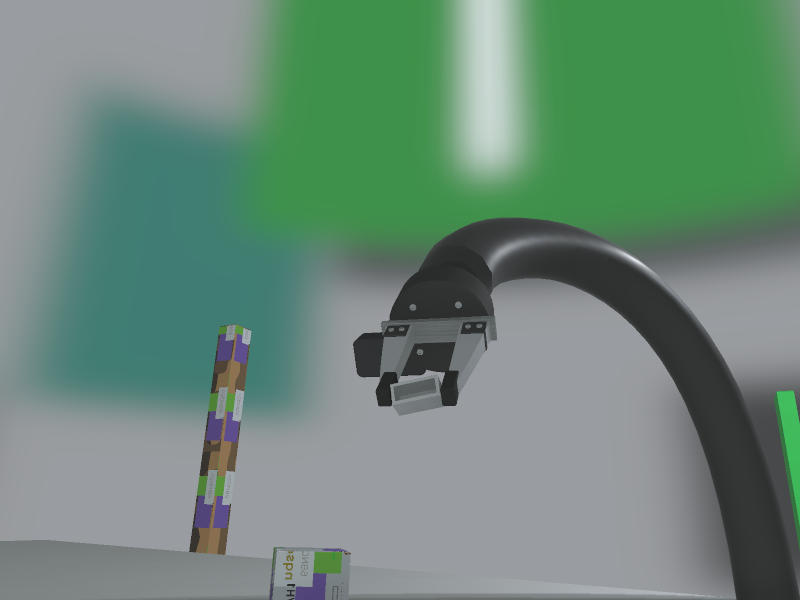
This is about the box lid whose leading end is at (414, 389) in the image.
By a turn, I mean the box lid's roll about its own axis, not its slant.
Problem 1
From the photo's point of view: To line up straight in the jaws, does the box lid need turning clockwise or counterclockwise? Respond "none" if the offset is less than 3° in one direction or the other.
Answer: clockwise

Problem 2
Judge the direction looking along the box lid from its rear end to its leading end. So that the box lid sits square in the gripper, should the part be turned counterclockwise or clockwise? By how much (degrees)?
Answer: 12° counterclockwise

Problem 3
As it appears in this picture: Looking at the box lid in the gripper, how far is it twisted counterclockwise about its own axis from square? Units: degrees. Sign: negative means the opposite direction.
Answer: 12
